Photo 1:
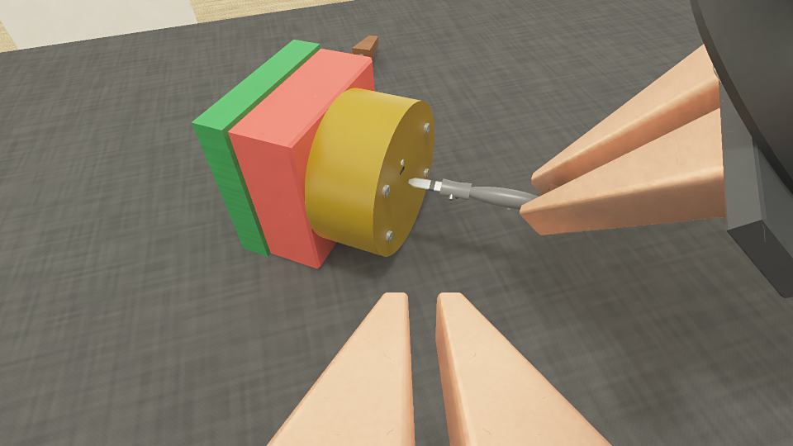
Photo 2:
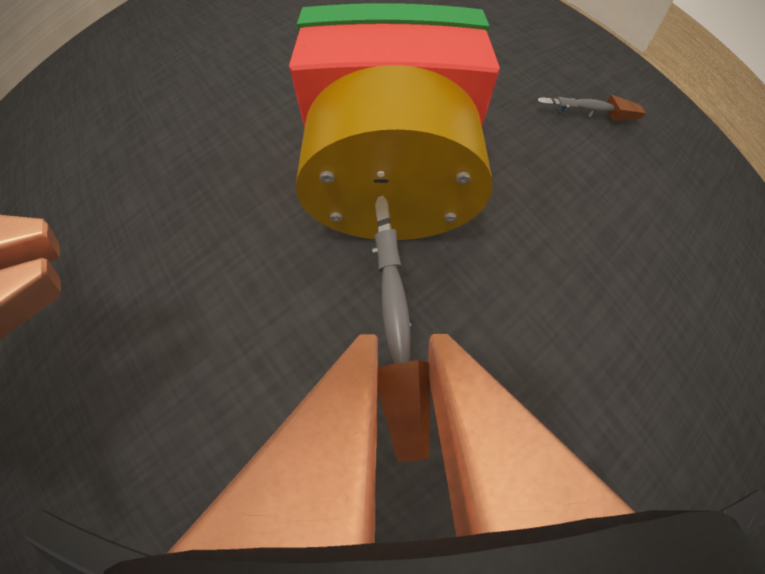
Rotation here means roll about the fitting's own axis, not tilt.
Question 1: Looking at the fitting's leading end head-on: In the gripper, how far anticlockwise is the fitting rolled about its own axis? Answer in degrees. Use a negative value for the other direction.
-25
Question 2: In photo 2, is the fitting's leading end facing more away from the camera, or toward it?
away
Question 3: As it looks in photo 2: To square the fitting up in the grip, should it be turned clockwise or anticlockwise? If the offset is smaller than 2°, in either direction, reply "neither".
clockwise
